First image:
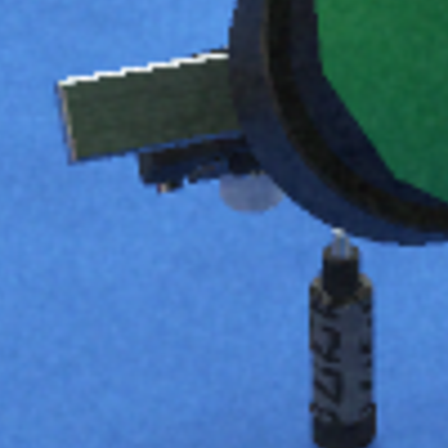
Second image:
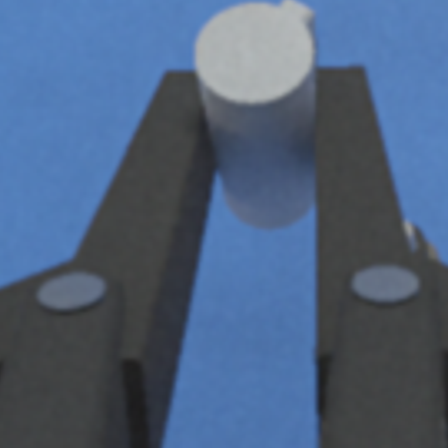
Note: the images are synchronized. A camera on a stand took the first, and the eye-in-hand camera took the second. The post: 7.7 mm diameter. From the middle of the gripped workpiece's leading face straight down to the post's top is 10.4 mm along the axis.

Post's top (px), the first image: [340, 230]
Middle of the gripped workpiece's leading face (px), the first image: [252, 196]
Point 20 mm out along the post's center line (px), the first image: [339, 140]
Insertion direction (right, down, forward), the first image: [-0.02, 0.86, 0.50]
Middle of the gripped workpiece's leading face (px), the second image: [270, 186]
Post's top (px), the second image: [402, 229]
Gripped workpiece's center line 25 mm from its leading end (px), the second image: [257, 76]
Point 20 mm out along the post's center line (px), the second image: [410, 155]
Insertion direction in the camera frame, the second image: [0.02, 0.53, 0.85]
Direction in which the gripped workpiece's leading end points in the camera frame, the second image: [0.02, 0.53, 0.85]
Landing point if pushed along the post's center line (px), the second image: [275, 223]
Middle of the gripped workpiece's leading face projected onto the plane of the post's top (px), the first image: [253, 243]
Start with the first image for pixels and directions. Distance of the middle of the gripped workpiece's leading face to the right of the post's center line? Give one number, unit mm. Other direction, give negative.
-16.0
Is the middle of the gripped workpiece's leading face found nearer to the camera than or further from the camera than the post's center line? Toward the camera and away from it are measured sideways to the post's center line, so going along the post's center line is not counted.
Nearer
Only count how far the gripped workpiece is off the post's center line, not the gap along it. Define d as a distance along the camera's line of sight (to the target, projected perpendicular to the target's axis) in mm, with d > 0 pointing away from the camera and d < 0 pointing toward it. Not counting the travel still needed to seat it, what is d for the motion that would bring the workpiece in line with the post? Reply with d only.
3.2
